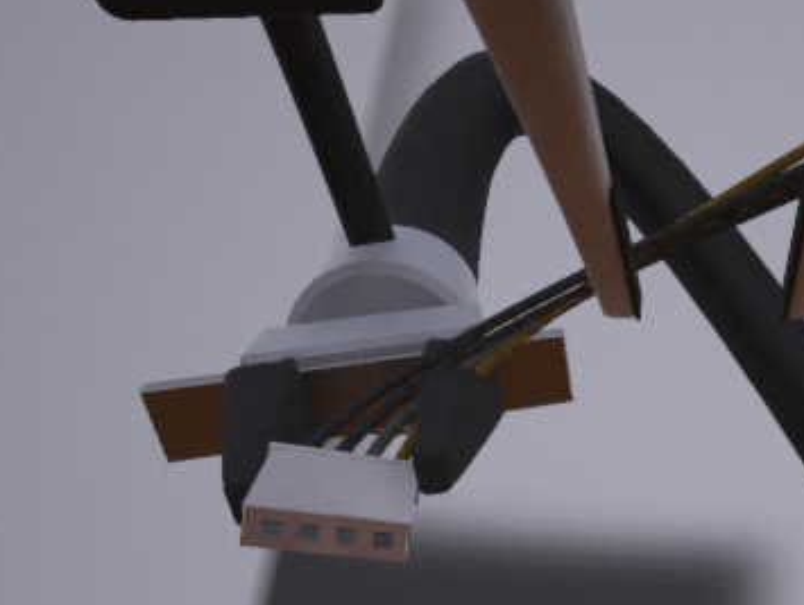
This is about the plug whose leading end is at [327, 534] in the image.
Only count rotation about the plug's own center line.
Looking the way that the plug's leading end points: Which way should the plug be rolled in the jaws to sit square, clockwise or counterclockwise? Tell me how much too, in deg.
Clockwise, 19.9 deg
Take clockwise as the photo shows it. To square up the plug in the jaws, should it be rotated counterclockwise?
Yes
